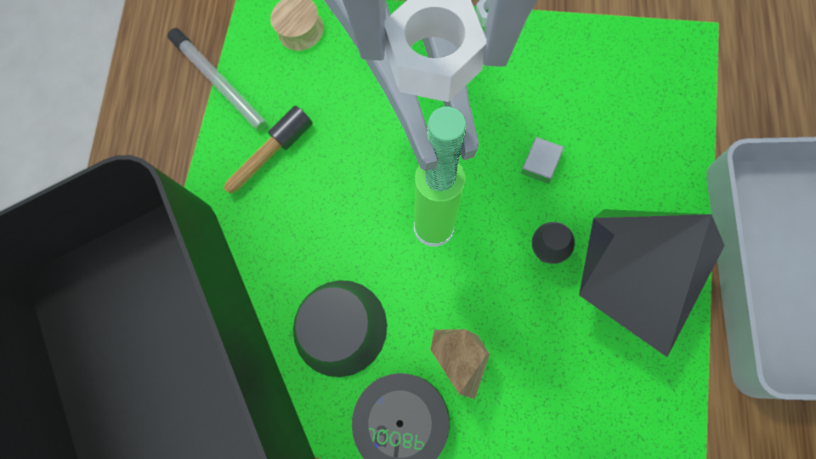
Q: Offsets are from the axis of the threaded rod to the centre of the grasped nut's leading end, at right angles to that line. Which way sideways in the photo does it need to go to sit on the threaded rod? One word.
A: right
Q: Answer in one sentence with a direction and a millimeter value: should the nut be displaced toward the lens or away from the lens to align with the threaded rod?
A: It should be displaced 8.7 mm away from the lens.
